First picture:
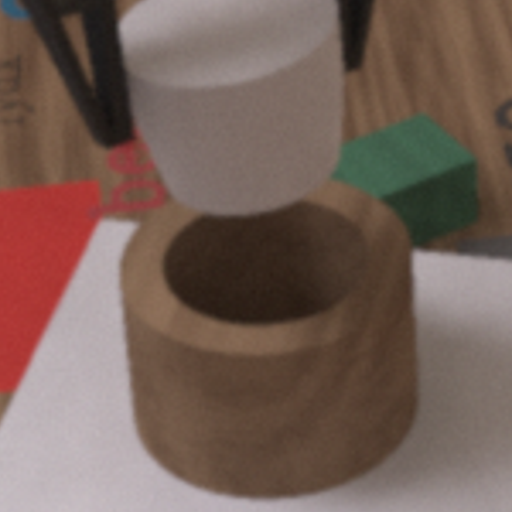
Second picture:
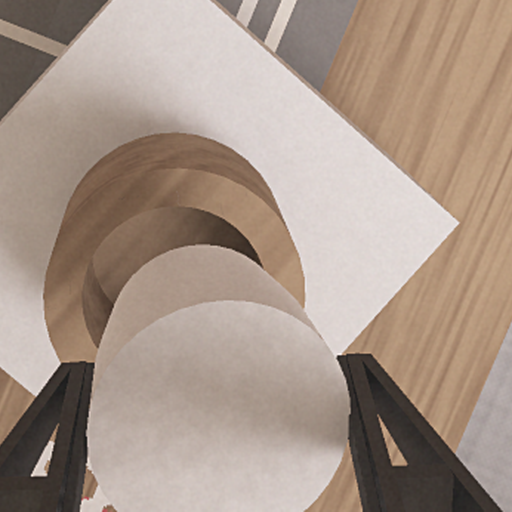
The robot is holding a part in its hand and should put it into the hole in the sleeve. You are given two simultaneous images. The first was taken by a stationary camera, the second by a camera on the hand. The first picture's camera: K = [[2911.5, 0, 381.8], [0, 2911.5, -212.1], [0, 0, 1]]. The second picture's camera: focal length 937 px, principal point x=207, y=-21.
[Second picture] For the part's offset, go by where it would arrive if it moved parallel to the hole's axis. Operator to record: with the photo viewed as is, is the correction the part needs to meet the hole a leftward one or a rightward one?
Leftward

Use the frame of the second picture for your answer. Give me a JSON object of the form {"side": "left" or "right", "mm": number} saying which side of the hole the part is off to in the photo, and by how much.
{"side": "right", "mm": 3.1}

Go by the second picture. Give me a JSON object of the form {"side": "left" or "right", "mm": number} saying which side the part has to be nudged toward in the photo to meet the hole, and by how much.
{"side": "left", "mm": 3.1}

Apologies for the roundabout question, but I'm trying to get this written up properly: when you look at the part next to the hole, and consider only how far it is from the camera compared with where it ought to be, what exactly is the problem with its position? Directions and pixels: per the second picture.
It's too close to the camera

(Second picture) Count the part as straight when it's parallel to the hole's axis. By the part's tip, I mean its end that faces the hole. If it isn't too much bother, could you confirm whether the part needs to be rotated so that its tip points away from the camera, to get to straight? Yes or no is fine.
Yes

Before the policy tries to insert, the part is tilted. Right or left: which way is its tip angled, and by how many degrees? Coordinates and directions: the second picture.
Left, 4 degrees

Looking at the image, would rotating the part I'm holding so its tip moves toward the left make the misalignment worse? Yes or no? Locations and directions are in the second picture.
Yes
